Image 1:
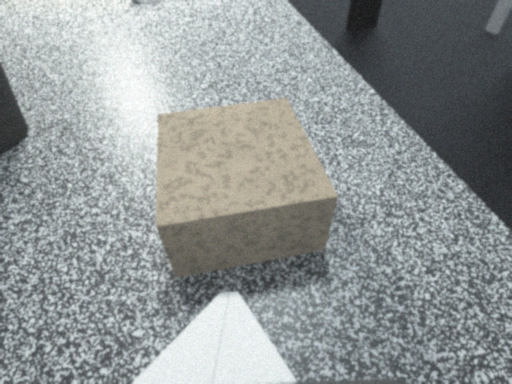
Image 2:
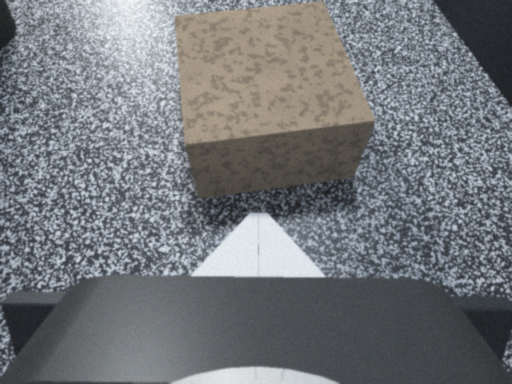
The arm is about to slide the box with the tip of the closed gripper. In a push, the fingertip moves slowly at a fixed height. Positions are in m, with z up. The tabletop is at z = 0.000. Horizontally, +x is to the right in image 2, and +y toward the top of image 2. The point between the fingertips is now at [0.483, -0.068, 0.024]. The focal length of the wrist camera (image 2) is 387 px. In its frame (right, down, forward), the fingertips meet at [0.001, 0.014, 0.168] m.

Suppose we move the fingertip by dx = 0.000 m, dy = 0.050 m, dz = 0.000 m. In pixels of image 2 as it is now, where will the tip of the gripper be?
[258, 134]

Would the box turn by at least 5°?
No.

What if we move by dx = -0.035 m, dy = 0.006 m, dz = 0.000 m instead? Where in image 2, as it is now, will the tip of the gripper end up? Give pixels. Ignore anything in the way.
[180, 212]

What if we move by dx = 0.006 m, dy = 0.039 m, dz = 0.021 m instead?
[271, 122]

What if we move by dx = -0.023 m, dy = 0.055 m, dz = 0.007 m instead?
[211, 117]

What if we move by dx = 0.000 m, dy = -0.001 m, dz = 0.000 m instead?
[258, 225]

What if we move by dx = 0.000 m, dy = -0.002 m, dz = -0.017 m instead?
[258, 244]
